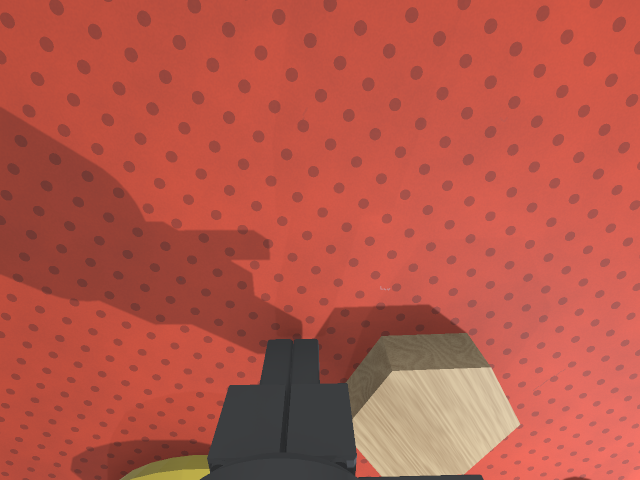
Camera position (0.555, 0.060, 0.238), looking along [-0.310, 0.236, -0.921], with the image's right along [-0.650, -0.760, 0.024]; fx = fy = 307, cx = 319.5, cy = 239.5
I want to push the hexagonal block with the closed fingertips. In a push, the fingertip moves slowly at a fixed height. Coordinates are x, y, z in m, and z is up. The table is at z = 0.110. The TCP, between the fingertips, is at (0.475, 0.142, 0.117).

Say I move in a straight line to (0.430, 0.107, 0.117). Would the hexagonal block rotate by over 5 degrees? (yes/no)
yes

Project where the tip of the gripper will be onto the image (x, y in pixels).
(401, 370)

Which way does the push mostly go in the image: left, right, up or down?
right
